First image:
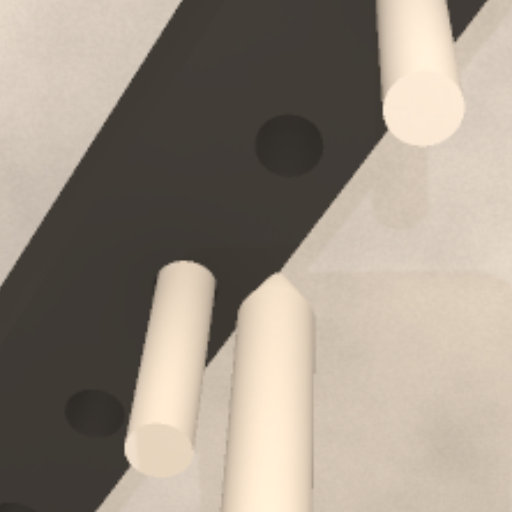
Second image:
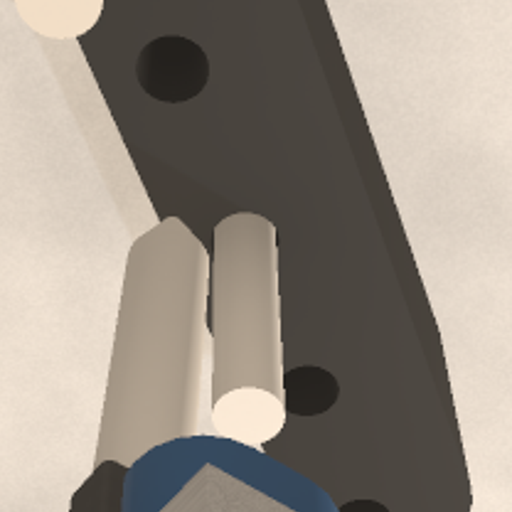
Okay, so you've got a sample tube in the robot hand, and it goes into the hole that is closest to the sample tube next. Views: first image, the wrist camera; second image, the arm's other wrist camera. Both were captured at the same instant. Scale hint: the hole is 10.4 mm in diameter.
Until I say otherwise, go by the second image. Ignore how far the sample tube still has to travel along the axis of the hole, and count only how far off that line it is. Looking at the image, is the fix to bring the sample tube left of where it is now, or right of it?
The fix is to bring it left.

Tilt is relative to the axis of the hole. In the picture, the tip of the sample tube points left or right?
right
